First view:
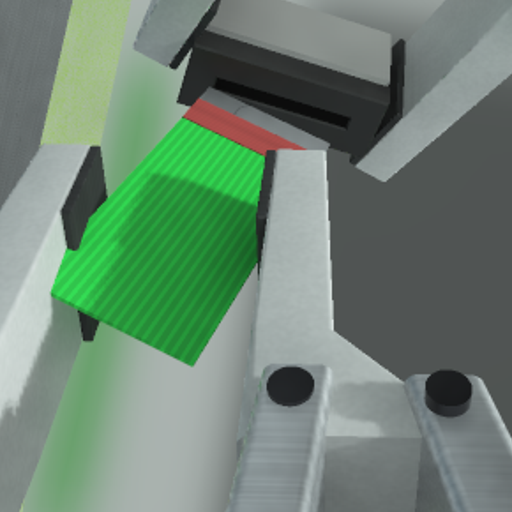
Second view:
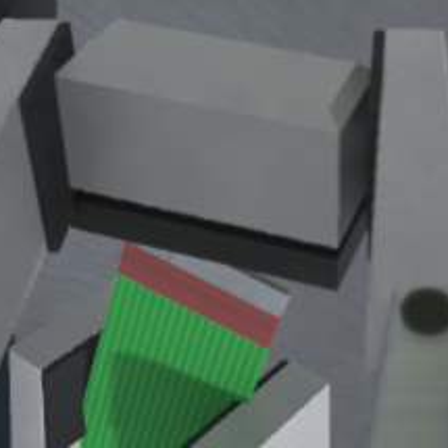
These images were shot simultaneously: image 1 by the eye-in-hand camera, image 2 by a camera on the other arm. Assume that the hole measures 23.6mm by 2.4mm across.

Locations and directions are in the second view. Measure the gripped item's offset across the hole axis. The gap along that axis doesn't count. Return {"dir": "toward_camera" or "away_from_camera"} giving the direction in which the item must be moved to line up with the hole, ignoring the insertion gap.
{"dir": "toward_camera"}
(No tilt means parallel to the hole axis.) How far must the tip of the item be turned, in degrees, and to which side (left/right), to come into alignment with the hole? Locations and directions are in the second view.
15 degrees, left
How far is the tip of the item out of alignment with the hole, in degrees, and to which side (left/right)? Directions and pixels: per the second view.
15 degrees, right
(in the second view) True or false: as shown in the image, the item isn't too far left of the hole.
False
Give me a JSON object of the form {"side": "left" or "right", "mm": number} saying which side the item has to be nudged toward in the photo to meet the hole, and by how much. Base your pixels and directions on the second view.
{"side": "right", "mm": 1.7}
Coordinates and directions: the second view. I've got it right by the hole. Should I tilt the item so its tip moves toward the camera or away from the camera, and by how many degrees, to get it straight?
Tip away from the camera, 7°
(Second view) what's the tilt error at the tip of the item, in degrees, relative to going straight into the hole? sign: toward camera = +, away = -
+7°
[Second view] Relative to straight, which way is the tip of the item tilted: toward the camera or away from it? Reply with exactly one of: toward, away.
toward
